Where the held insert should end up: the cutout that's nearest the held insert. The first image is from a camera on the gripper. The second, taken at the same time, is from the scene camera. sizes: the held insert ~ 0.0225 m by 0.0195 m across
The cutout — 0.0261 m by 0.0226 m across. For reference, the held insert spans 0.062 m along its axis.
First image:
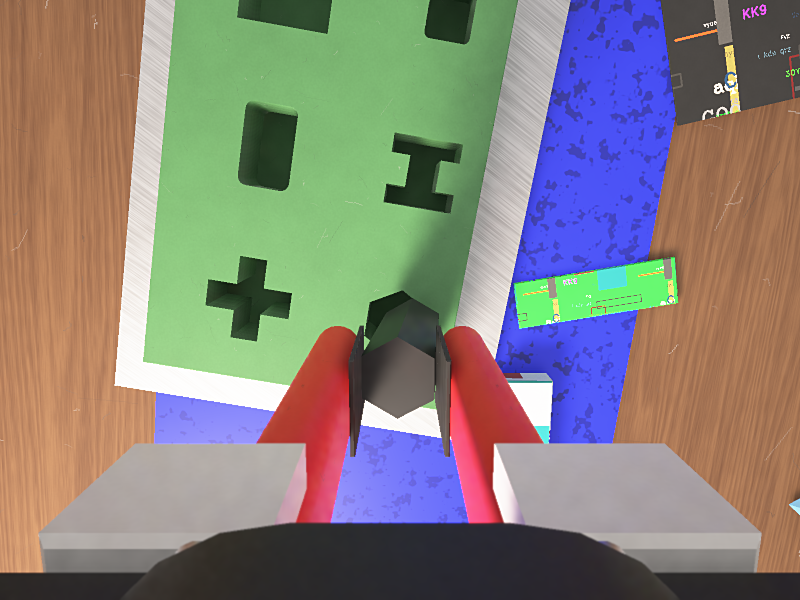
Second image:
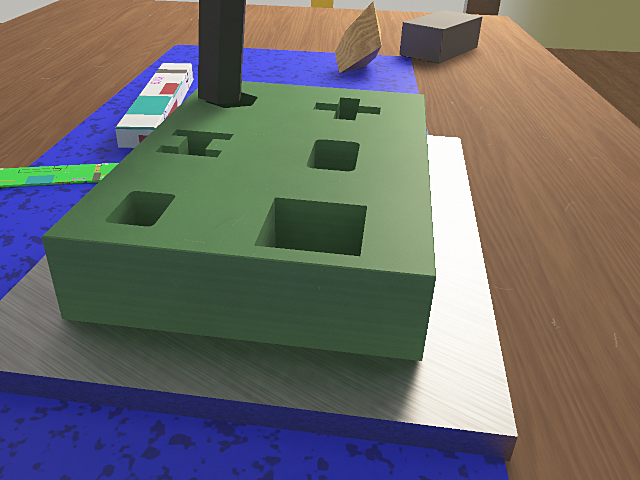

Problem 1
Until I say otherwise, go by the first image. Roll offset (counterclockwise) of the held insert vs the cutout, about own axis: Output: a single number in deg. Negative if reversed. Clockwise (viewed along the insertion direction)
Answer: 10

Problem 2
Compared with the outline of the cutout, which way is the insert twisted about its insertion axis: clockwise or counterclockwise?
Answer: It's twisted counterclockwise.

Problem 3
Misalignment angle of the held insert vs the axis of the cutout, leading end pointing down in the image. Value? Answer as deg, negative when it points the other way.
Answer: 1

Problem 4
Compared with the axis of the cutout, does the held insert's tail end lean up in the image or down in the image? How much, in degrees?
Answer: Up, 1 deg

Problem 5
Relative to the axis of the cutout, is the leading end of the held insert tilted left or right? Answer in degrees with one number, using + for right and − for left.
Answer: 5

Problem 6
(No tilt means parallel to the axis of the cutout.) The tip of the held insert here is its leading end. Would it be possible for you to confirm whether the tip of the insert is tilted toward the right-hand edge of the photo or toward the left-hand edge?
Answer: It is tilted toward the right-hand edge.

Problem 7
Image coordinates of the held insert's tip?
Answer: x=412, y=327

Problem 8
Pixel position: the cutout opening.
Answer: x=396, y=324

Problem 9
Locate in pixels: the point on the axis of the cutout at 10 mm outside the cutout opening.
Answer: x=396, y=330

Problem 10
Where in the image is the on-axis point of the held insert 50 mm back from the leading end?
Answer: x=401, y=365

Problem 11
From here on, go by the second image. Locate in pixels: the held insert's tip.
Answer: x=219, y=96

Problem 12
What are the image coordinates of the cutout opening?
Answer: x=232, y=99

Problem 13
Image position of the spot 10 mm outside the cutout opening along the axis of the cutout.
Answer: x=231, y=78

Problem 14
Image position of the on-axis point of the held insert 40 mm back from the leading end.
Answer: x=222, y=9

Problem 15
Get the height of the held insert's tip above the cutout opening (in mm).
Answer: 1 mm

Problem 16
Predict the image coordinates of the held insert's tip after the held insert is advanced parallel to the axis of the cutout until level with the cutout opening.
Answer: x=220, y=98

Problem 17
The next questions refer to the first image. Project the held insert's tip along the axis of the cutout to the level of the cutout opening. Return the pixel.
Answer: x=412, y=327

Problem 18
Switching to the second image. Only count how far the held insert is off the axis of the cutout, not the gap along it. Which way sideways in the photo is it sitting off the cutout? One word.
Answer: left

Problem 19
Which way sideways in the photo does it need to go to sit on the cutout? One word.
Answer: right
